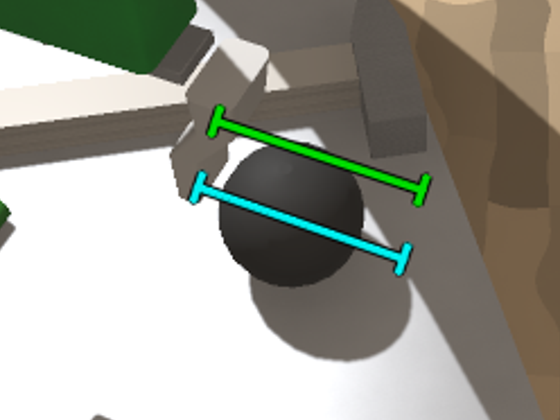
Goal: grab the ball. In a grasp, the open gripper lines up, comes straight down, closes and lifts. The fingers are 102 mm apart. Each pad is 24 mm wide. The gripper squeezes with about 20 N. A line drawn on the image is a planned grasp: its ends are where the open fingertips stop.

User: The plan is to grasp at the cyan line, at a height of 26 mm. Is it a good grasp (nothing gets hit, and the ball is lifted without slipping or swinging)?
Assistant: Yes.
